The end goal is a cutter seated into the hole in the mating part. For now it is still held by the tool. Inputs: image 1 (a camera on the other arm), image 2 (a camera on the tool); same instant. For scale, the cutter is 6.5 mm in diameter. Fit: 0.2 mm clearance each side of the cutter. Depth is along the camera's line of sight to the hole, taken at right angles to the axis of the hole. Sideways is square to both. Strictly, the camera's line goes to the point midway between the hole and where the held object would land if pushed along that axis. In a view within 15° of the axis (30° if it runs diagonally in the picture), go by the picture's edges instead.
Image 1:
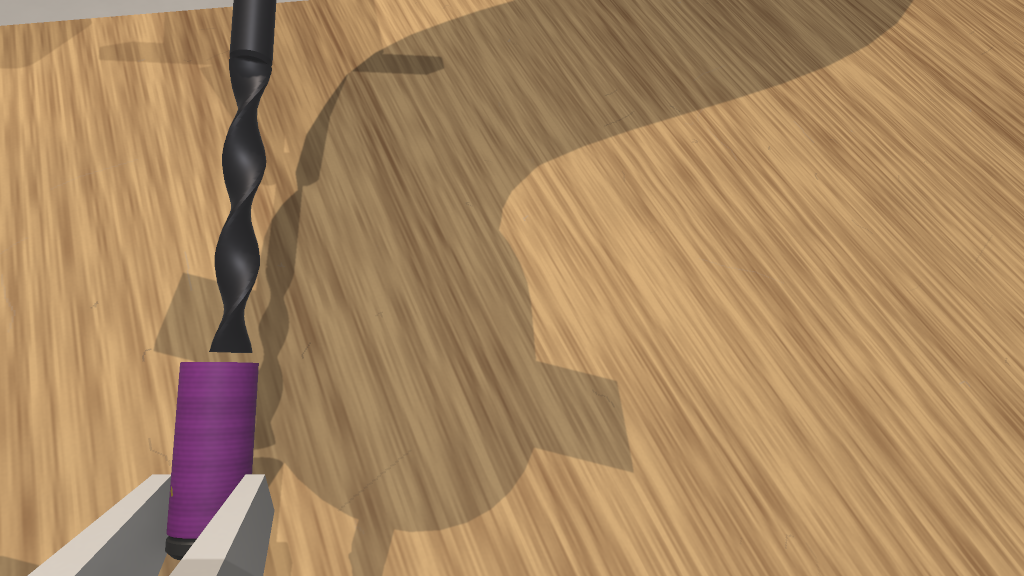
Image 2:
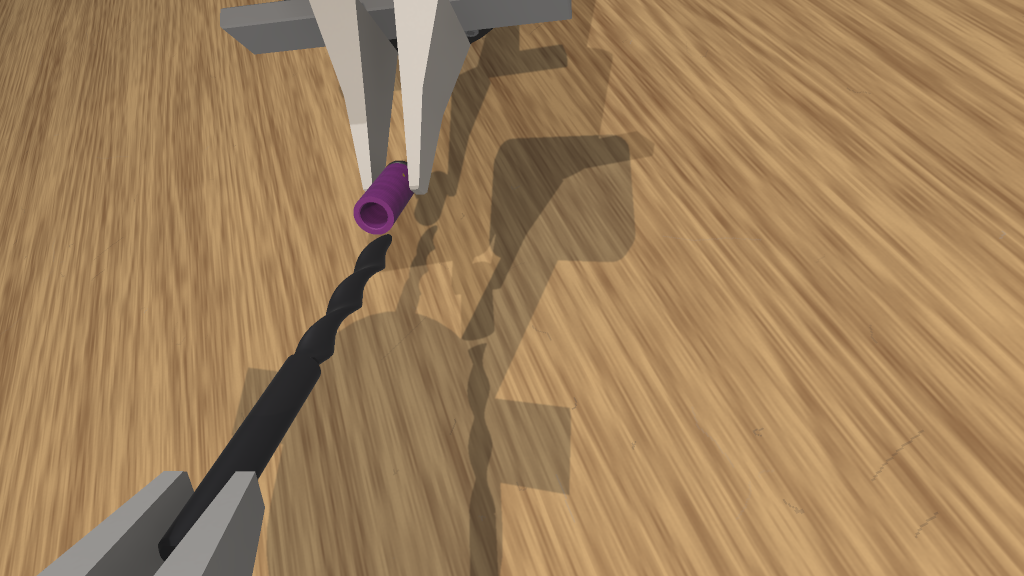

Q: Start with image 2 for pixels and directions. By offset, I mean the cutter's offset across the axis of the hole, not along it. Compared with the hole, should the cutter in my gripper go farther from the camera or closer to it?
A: It should go closer to the camera.
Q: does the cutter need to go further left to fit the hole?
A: yes
